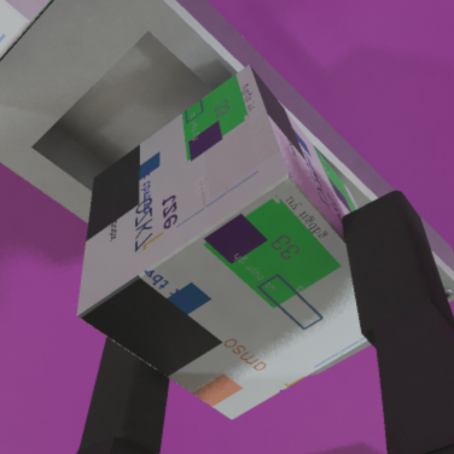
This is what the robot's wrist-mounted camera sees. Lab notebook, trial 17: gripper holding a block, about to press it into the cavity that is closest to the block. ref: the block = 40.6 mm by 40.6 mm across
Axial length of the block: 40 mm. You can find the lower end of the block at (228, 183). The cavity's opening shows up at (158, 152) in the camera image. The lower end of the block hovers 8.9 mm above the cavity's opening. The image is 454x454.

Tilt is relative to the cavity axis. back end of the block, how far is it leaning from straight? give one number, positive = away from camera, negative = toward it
-4°
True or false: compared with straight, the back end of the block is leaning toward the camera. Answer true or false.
true
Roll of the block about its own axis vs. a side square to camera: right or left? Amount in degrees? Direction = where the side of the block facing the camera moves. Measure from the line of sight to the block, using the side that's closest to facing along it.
27° left
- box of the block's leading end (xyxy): [93, 63, 349, 279]
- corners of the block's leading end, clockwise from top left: (93, 176), (249, 63), (349, 190), (212, 279)
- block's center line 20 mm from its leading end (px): (240, 241)
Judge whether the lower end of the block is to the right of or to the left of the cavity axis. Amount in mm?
17 mm right
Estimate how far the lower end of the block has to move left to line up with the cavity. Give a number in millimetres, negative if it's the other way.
+17
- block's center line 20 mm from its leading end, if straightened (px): (221, 244)
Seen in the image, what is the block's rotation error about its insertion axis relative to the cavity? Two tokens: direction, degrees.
clockwise 8
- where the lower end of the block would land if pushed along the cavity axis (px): (231, 161)
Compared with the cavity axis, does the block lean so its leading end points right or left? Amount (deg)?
10° left
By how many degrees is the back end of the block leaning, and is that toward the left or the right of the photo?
10°, toward the right.
